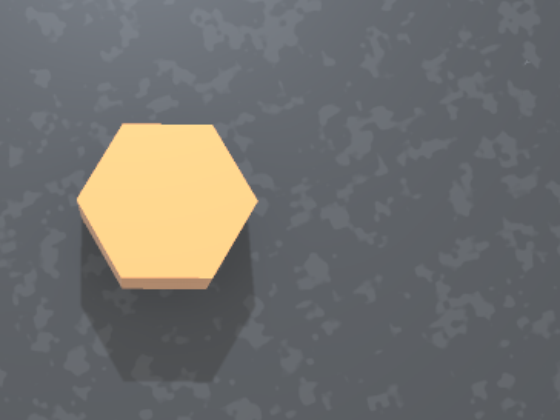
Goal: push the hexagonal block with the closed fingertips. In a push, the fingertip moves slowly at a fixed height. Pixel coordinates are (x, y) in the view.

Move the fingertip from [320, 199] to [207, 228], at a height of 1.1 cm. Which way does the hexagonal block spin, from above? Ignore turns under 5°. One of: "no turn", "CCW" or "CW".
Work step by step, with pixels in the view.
In the view, it goes mostly left.
The center of mass is at [165, 209].
The push's line passes below the center of mass.
Pushing left, below the center of mass, turns it clockwise.
Answer: CW
